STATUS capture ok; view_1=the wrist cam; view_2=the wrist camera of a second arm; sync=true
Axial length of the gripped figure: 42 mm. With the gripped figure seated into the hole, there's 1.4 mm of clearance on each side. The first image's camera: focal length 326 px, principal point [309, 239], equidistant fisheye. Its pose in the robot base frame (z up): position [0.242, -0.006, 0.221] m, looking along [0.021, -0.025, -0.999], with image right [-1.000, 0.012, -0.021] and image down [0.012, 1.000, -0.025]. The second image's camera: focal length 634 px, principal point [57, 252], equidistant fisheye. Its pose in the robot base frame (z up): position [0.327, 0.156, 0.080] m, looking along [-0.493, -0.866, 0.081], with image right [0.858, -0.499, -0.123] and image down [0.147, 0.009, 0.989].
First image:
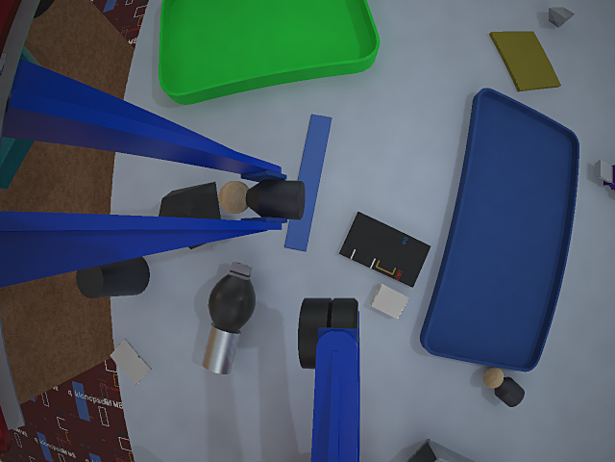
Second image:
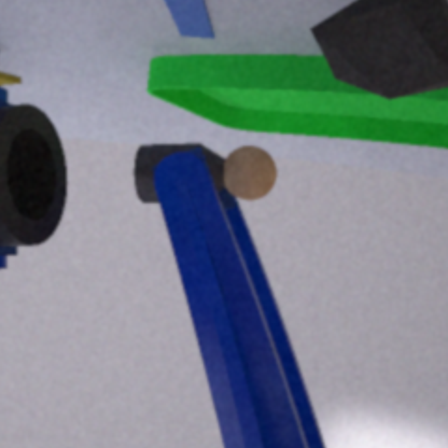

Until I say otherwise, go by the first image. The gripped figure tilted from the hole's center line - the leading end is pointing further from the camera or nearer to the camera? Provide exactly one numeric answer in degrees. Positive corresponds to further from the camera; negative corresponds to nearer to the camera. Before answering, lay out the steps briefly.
Leading end at [302, 200]
30 mm back along its center line: [242, 197]
If it were straight, that would be at [242, 203]
The difference has a component of 0.8 px nearer to the camera
At about 0.83 px/mm, that's 0.8 / 0.83 = 1.0 mm
Its rear end leans asin(1.0 / 30) = 2° that way, so its leading end points further from the camera
So: 2
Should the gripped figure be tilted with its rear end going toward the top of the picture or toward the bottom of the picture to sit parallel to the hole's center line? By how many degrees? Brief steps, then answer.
Leading end at [302, 200]
30 mm back along its center line: [242, 197]
If it were straight, that would be at [242, 203]
The difference has a component of 5.3 px toward the top of the picture
At about 1.99 px/mm, that's 5.3 / 1.99 = 2.7 mm
Its rear end leans asin(2.7 / 30) = 5° that way, so its leading end points toward the bottom of the picture
So: Down, 5°
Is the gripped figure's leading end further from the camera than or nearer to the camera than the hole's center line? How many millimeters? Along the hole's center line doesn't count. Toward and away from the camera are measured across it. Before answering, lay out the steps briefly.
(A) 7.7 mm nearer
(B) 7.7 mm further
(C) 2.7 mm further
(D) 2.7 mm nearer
The first image: leading end at [302, 200], hole at [305, 333]
The second image: leading end at [142, 174], hole at [32, 174]
Let g be the gap along the axis, d the offset away from the first image's camera, and s the offset downward in the first image
s ≈ -61.6 mm
In the first image it looks 3.6 mm out along the axis: 0.98 g - 0.17 d - 0.04 s = 3.6
In the second image it looks 2.2 mm across the axis (down is positive): -1.0 d - 0.08 s = 2.2
Solving: g = 1.6 mm, d = 2.7 mm
So: C
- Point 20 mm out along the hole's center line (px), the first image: [263, 331]
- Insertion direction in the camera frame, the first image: [0.99, -0.02, -0.17]
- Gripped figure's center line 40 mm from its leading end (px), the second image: [269, 172]
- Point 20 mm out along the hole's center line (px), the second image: [112, 168]
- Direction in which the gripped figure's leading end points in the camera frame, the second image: [-0.91, -0.03, 0.42]
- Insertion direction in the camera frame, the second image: [-0.87, 0.00, 0.50]
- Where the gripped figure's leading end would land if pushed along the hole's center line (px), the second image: [136, 174]
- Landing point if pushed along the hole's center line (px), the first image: [305, 200]
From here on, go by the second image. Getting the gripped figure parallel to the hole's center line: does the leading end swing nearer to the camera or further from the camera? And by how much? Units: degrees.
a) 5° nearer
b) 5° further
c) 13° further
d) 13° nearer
b
